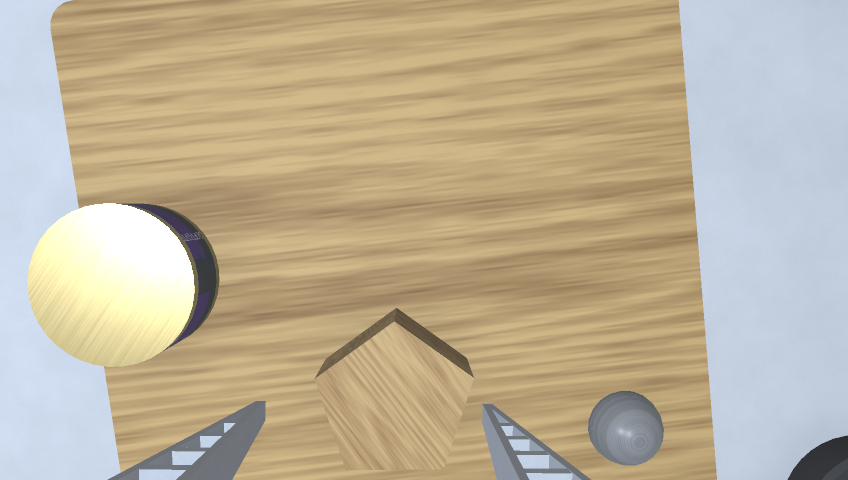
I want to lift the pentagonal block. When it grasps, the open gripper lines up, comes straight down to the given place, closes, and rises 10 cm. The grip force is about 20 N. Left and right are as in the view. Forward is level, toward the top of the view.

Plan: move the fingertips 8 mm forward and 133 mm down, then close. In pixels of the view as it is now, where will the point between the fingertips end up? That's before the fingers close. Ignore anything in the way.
(392, 303)

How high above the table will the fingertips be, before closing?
19 mm

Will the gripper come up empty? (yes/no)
yes

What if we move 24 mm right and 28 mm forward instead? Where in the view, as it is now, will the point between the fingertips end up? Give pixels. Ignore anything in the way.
(455, 320)

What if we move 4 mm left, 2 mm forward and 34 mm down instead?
(369, 368)

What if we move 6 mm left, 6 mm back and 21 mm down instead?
(361, 406)

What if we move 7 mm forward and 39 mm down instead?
(381, 352)

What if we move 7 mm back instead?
(374, 435)

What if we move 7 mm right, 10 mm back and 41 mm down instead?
(400, 395)
